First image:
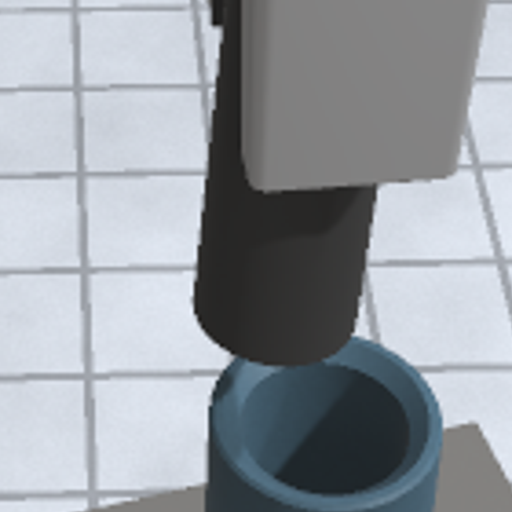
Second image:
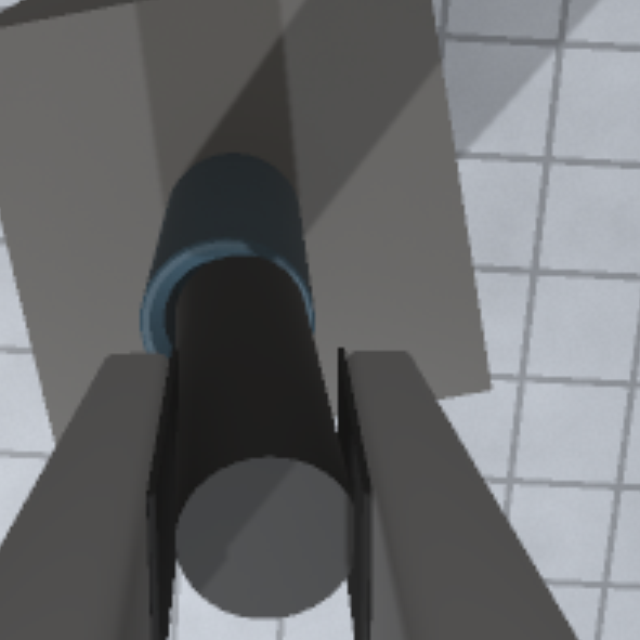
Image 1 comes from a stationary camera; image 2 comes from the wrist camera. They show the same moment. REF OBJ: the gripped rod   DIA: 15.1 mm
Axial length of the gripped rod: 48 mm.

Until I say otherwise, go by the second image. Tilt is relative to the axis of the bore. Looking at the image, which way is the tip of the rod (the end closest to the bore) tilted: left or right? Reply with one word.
left
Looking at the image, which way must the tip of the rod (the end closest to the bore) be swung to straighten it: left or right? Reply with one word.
right
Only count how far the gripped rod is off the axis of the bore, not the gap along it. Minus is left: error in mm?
1.6 mm
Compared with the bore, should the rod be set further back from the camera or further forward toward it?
Further back
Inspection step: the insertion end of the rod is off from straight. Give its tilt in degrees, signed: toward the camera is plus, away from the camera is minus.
4°
